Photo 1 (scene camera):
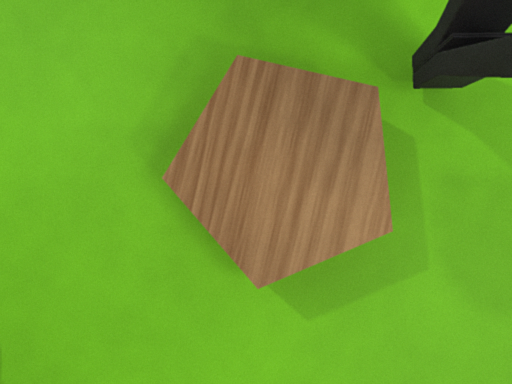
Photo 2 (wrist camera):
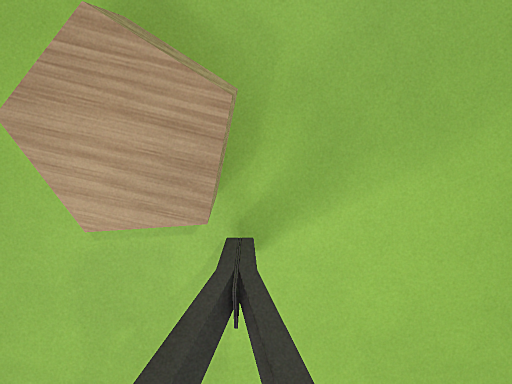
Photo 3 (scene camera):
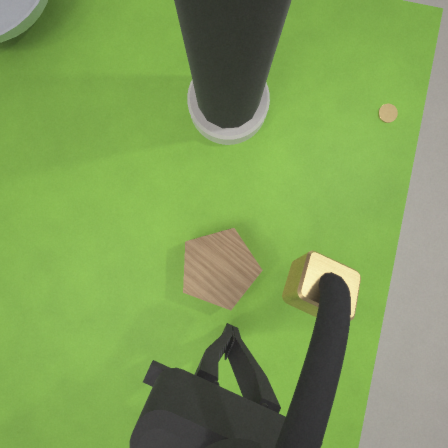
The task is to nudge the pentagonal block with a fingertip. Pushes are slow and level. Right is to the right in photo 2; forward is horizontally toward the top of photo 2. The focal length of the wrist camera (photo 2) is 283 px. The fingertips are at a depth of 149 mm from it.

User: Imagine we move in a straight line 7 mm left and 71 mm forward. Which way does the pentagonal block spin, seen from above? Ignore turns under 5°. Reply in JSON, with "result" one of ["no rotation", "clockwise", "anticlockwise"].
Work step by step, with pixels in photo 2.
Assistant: The push goes from (240, 253) to (221, 115).
In photo 2, it goes mostly up.
The center of mass is at (137, 135). Projected to the push's height, it's at (142, 132).
The push's line passes right of the center of mass.
Pushing up, right of the center of mass, turns it counterclockwise.
Answer: {"result": "anticlockwise"}

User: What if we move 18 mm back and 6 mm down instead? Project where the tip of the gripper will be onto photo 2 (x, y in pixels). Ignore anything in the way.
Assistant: (241, 273)
